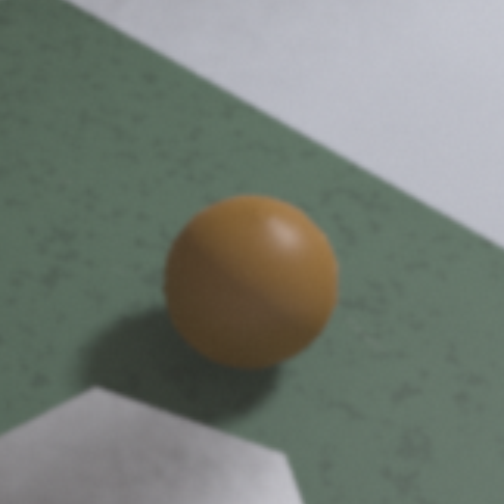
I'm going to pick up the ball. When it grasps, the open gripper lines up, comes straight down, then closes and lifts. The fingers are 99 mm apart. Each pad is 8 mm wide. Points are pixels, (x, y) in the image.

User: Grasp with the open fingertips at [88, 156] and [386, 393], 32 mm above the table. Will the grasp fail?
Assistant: Yes
